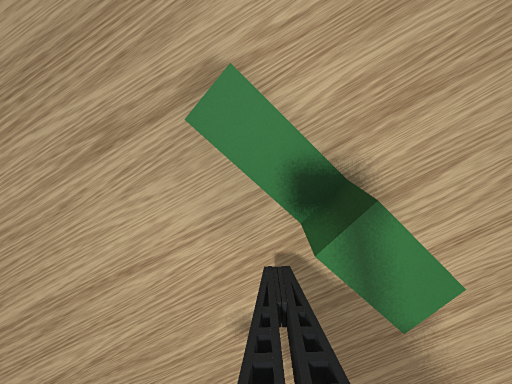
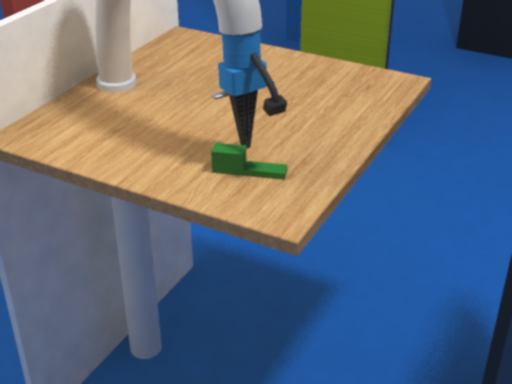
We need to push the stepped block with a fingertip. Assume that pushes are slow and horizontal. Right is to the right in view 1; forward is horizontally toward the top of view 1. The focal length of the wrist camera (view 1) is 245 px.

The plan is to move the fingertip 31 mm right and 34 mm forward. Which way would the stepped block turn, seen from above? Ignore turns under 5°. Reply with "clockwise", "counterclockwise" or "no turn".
clockwise

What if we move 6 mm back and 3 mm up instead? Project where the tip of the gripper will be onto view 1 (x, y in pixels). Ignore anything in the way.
[277, 289]
